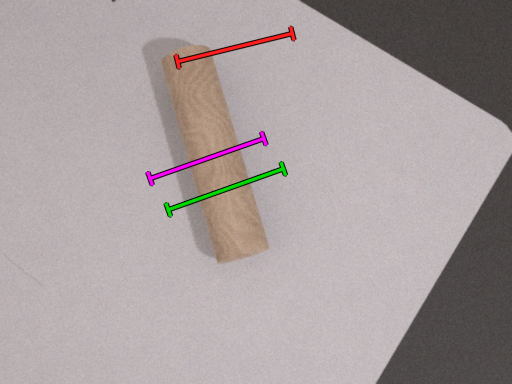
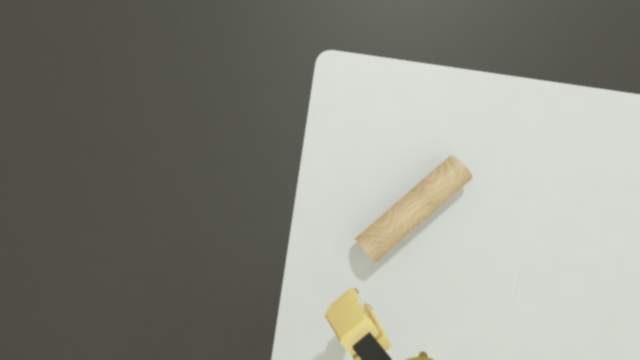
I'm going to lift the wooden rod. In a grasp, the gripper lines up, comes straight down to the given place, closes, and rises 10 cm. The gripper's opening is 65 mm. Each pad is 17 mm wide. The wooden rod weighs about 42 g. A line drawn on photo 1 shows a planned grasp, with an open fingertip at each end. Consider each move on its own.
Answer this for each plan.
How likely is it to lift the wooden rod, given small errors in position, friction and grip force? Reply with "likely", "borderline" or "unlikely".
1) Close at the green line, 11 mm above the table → likely
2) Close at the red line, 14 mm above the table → unlikely
